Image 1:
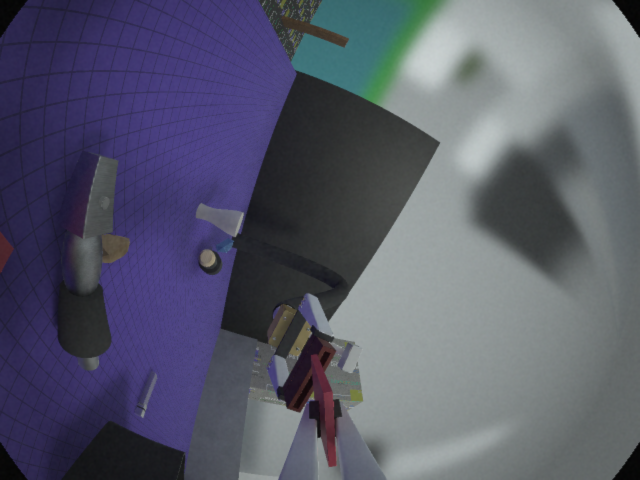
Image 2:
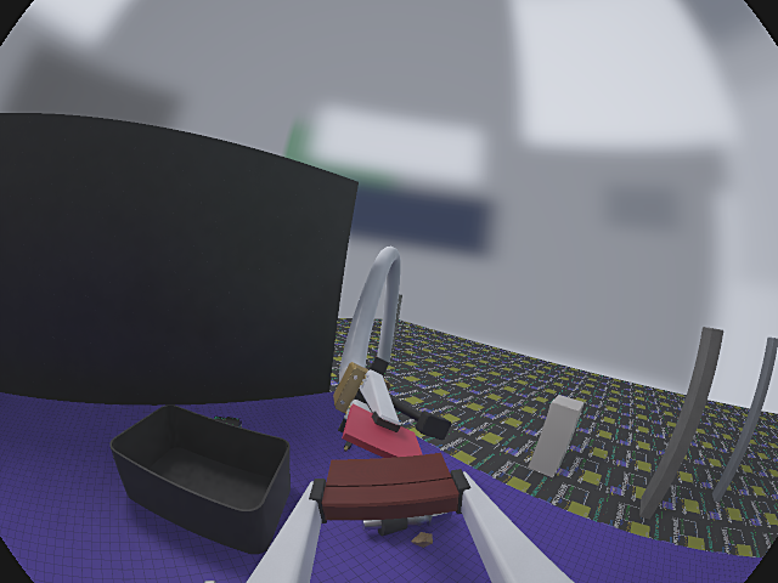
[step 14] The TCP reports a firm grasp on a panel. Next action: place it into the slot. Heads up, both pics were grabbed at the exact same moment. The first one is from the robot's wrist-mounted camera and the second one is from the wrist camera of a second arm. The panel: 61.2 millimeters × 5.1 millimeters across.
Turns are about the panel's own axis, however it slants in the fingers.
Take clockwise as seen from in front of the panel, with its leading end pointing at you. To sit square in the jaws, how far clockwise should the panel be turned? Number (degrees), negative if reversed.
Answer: -1.0

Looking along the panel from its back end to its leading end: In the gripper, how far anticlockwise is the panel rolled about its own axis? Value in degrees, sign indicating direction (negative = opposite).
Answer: 1.0
